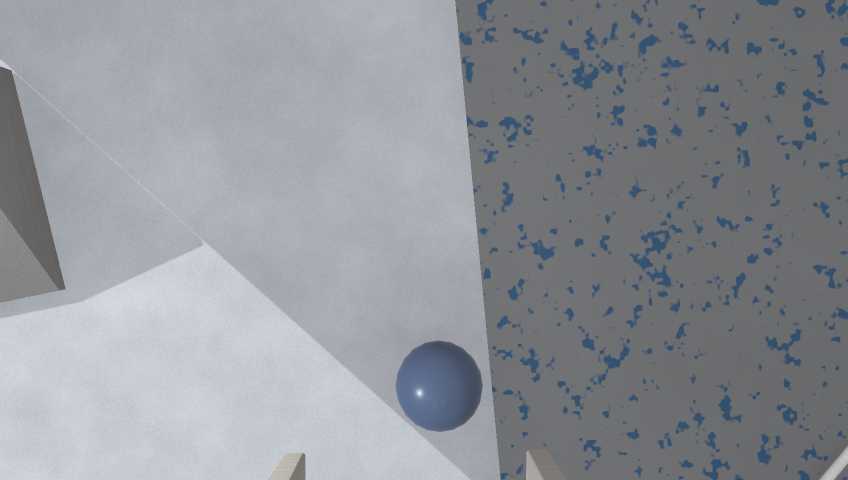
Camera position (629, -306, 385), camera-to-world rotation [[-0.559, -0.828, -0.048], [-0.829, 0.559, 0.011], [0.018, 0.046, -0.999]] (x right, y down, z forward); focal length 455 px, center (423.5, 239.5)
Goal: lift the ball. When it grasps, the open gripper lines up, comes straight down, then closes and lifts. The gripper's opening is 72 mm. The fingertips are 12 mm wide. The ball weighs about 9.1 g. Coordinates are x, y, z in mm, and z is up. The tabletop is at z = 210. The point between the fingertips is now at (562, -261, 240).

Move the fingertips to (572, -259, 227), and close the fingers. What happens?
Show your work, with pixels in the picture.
Open fingertips: (293, 430) and (497, 428)
Their height above the table: 17 mm
Way in: clear.
The fingers overlap it by 10 mm from their tips.
They only catch its edge, so the first finger pushes it aside.
Answer: A finger catches its edge, and pushes it aside.
